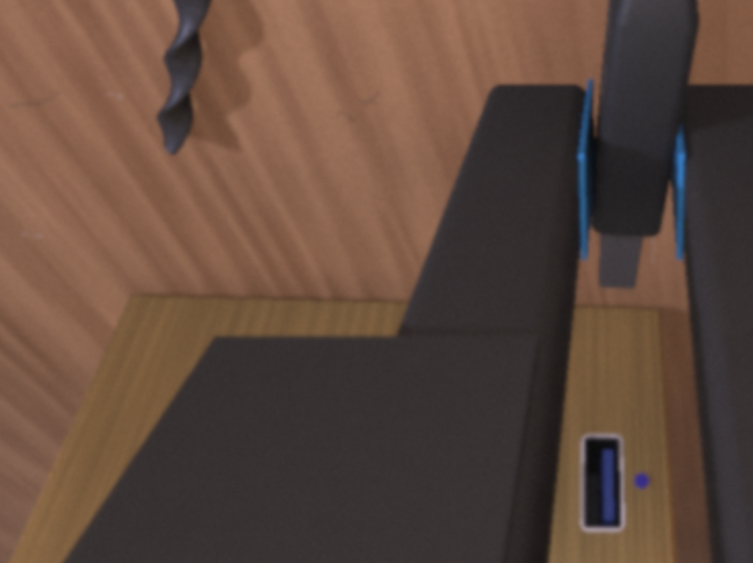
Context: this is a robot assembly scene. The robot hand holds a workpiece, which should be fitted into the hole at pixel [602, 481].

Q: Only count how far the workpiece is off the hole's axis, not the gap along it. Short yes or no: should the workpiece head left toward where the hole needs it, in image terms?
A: No
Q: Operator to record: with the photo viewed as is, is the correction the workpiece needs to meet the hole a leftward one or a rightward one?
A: Rightward
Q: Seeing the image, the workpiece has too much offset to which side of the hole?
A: The left
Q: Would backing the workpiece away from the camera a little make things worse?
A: Yes
